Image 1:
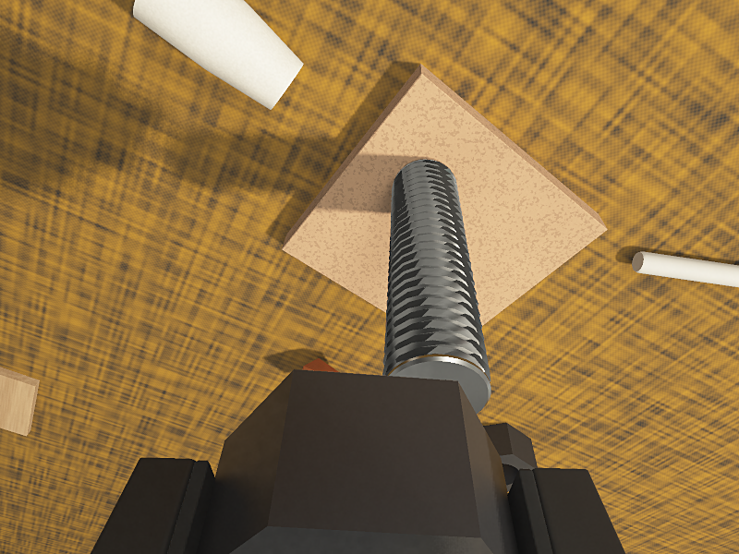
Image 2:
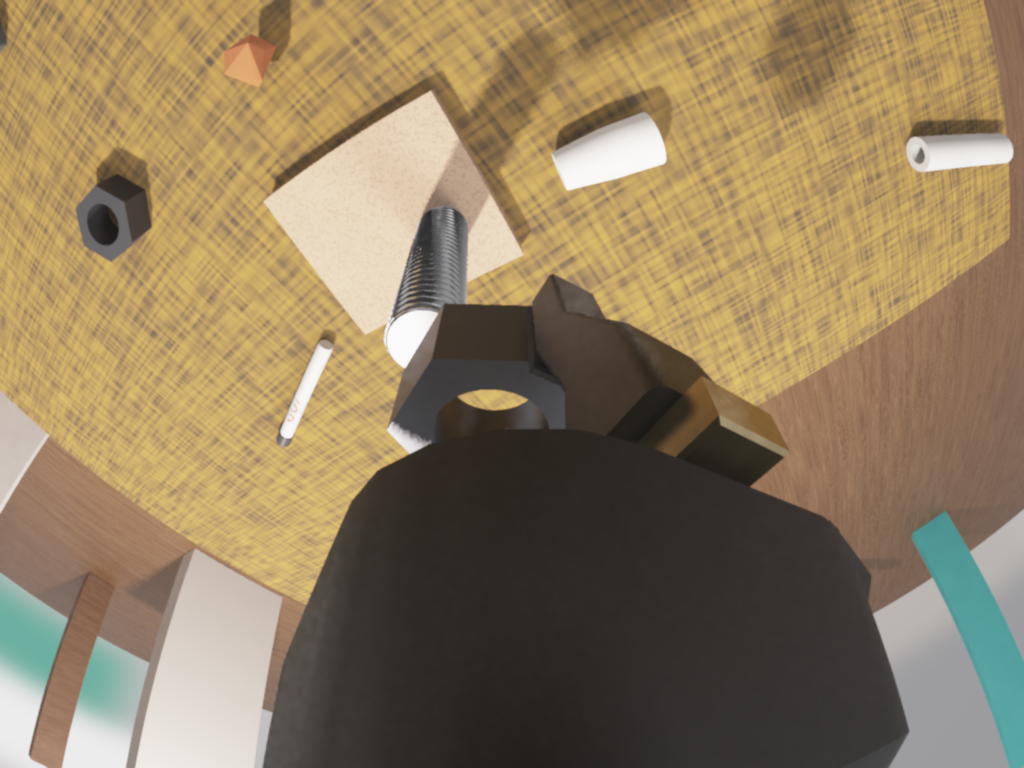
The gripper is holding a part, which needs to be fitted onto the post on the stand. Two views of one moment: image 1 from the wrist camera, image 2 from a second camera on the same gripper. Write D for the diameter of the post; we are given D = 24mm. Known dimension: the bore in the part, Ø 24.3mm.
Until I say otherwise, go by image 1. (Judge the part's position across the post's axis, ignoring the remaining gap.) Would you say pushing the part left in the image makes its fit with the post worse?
Yes
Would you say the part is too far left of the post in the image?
Yes
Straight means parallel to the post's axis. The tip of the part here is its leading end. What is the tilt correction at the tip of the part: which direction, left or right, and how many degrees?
Right, 2°
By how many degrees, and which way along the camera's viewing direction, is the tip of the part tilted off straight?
3° toward the camera
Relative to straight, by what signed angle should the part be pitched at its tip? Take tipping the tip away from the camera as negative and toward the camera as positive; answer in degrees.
-3°
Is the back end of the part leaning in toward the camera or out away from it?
away
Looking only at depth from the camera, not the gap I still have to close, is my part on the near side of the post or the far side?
It's on the near side.
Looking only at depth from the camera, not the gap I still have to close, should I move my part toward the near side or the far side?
Toward the far side.
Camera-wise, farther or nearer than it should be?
Nearer
